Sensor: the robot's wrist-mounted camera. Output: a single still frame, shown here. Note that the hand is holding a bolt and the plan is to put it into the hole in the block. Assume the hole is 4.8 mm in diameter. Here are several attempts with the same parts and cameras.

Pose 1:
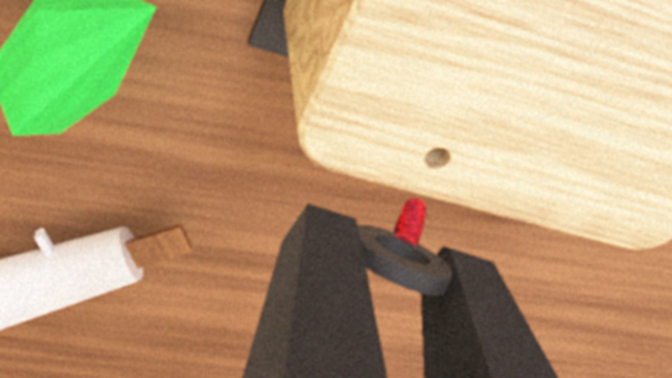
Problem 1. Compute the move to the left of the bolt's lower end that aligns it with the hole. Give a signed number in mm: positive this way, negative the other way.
-6.3
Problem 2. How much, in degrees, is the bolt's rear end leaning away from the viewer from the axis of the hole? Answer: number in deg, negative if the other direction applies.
-32.3
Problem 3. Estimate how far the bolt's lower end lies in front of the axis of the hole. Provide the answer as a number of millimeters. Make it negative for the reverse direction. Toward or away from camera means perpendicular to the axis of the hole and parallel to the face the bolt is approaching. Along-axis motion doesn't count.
5.9
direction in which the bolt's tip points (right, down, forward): [0.16, 0.04, 0.99]

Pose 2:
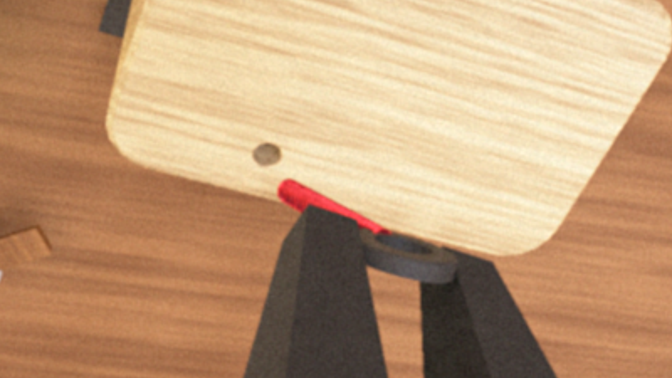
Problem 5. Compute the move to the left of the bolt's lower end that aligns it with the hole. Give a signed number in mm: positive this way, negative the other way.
2.8
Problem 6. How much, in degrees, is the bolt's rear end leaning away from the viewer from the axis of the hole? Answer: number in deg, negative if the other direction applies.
-20.5
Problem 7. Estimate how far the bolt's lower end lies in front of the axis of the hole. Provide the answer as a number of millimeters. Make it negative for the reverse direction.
-1.3
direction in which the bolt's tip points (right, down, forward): [-0.50, -0.07, 0.86]

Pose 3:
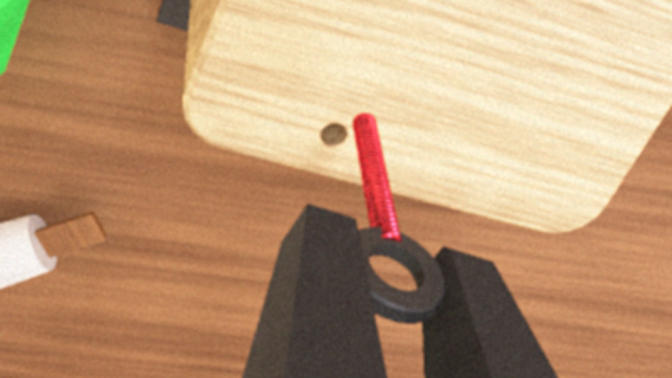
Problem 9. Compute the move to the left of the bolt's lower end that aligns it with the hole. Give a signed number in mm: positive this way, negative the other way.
5.3
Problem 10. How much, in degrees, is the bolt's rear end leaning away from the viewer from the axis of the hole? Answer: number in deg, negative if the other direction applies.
2.7
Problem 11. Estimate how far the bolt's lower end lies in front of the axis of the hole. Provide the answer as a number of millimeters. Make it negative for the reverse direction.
8.5
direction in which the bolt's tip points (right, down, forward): [-0.08, -0.49, 0.87]

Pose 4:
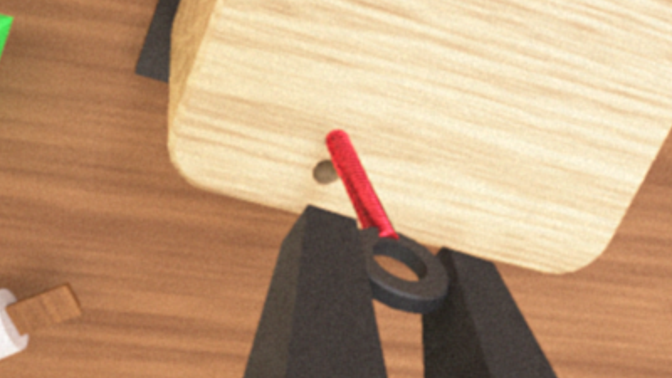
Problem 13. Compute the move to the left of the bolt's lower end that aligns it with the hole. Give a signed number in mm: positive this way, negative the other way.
3.1
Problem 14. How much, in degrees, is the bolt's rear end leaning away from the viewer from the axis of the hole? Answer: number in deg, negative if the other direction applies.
3.7
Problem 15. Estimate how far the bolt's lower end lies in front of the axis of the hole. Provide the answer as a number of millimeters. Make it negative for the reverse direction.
7.4
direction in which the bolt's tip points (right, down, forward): [-0.23, -0.38, 0.90]

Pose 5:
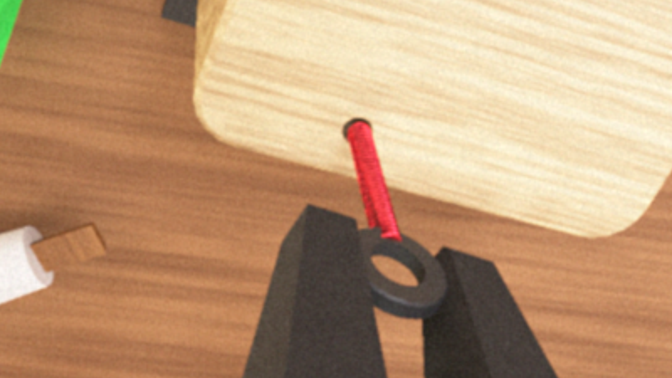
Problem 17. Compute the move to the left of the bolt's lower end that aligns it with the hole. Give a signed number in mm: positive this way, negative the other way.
0.3
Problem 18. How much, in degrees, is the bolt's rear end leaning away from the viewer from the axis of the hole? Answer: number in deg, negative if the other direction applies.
-0.1
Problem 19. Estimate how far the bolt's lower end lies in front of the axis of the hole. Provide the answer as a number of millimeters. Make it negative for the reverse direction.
-0.2
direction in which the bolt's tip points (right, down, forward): [-0.11, -0.42, 0.90]

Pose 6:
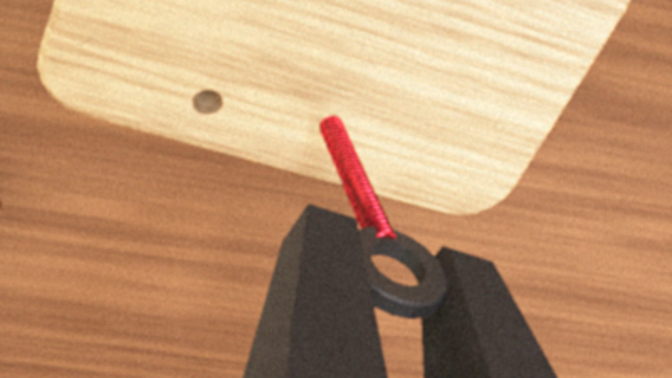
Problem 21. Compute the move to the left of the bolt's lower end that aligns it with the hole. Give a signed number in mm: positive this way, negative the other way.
19.0
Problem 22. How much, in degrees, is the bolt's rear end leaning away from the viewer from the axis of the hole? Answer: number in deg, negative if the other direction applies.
1.0
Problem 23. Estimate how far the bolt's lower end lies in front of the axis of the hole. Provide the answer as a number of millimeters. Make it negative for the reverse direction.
-3.1
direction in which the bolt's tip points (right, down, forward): [-0.25, -0.47, 0.85]

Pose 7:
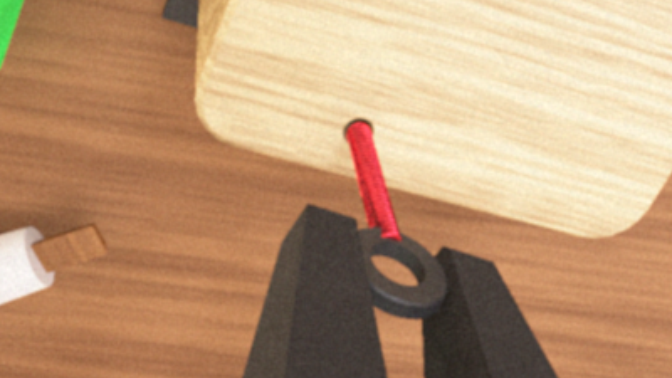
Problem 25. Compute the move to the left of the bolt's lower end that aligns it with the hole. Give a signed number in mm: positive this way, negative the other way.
0.0
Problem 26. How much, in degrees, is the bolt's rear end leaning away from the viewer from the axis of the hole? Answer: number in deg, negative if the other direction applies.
0.0
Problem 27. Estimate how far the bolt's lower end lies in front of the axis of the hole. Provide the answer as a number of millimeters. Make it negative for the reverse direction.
0.0
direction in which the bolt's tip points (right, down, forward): [-0.11, -0.42, 0.90]
